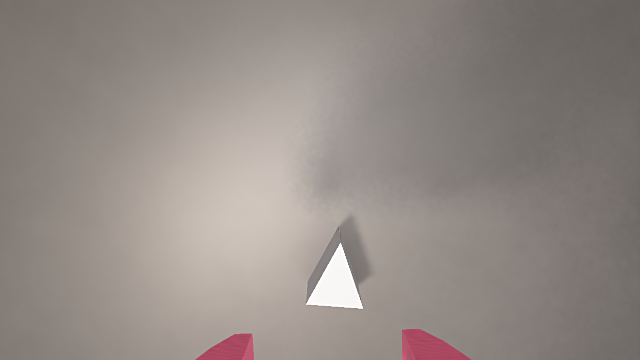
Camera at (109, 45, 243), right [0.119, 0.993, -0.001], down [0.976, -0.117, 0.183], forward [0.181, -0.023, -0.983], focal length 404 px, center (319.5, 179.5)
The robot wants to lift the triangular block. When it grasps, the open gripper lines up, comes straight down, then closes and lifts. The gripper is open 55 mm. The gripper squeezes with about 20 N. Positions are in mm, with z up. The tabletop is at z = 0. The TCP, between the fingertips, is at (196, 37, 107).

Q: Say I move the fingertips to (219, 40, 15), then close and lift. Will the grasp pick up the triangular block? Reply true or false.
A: true

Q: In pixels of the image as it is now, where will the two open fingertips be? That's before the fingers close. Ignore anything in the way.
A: (289, 291) and (380, 288)

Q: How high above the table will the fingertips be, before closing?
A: 15 mm

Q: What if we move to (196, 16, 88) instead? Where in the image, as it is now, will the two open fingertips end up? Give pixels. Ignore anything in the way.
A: (211, 324) and (343, 321)

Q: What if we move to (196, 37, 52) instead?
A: (271, 282) and (379, 279)
